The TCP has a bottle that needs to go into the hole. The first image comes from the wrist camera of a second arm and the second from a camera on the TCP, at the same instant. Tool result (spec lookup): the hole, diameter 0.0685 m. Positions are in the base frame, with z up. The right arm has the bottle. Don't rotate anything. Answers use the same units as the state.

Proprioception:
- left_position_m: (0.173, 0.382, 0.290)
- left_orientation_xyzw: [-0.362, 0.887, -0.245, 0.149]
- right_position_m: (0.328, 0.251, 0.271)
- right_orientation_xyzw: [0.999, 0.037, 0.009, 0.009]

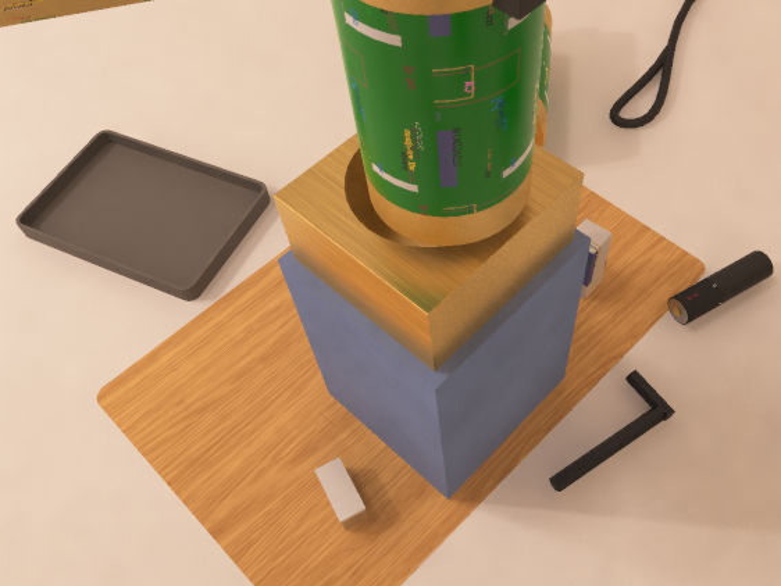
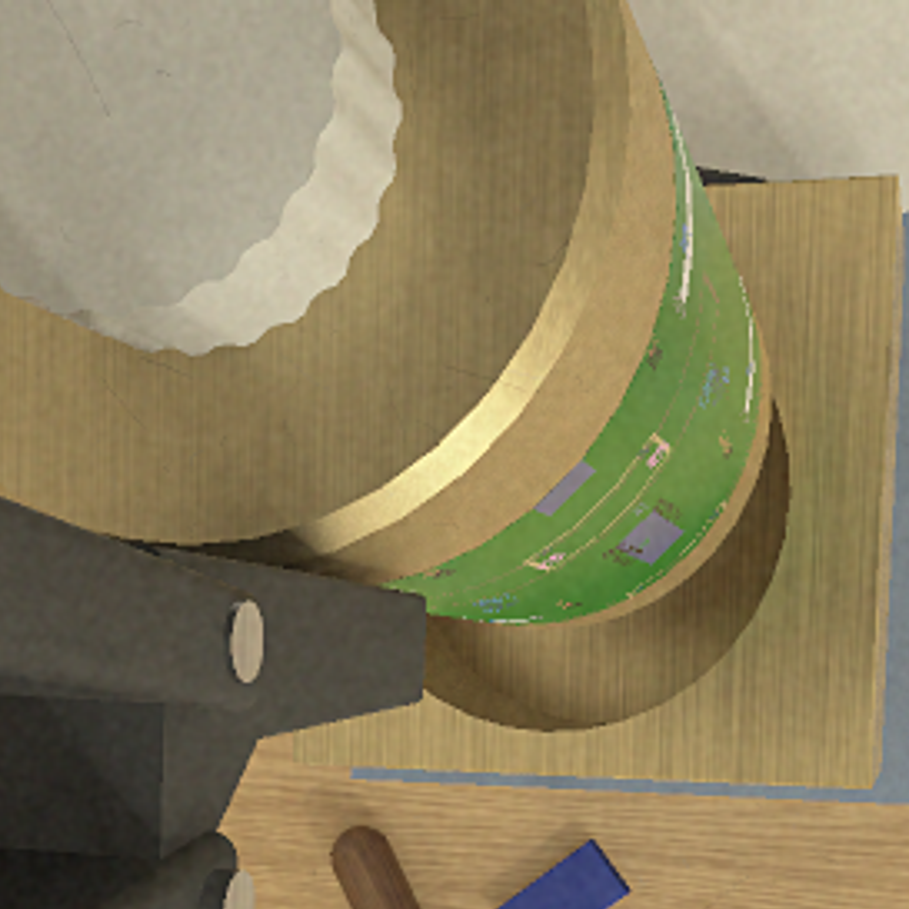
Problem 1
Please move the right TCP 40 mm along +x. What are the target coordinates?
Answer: (0.368, 0.251, 0.271)
